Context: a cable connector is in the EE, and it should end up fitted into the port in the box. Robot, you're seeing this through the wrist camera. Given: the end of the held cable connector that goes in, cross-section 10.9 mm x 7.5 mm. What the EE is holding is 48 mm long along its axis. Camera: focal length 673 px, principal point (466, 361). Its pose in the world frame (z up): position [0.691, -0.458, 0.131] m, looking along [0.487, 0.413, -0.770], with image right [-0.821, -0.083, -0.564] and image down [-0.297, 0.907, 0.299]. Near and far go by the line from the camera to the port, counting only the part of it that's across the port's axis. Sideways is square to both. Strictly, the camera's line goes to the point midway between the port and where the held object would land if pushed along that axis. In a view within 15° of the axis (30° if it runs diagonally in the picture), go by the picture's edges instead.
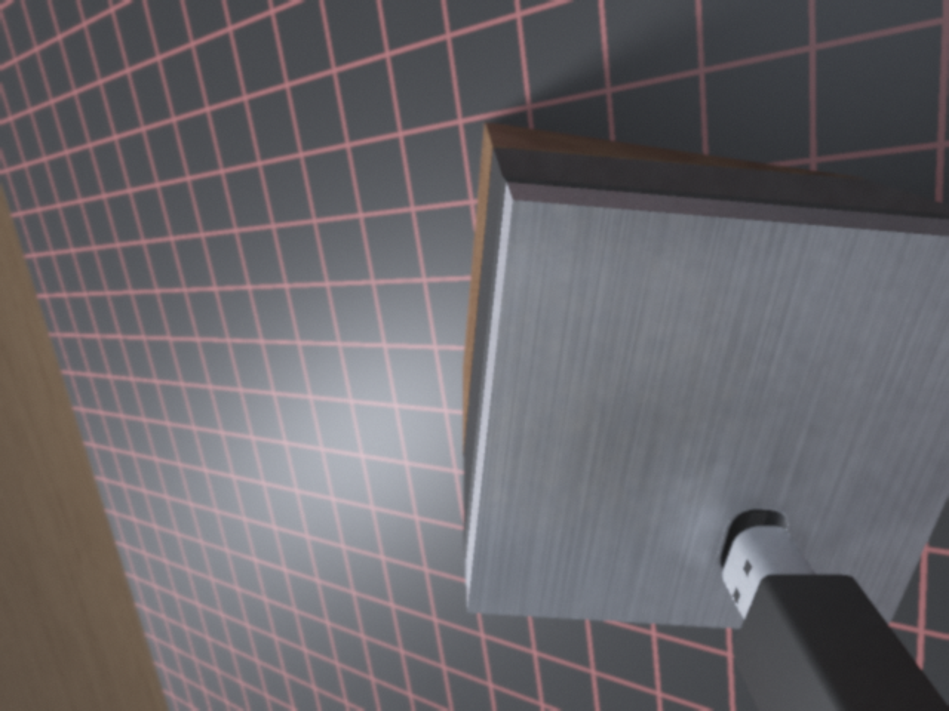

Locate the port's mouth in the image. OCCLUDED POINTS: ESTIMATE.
(753, 543)
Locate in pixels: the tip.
(755, 556)
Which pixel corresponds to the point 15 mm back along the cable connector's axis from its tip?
(813, 655)
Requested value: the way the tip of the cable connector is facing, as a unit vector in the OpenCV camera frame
[-0.07, -0.49, 0.87]
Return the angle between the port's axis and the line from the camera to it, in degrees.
45°
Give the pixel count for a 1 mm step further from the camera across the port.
5.8
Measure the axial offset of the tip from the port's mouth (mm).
2 mm
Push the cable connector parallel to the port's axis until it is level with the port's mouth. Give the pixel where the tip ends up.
(749, 546)
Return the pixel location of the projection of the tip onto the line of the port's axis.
(758, 552)
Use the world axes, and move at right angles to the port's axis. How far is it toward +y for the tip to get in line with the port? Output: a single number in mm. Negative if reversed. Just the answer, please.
-1
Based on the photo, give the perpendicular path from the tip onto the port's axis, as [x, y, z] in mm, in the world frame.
[-0.2, -0.7, -0.2]
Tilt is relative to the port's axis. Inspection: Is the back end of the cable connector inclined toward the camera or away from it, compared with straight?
The back end is inclined 6° away from the camera.
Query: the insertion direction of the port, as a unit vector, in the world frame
[0.57, 0.00, -0.82]
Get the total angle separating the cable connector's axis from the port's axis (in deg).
6°
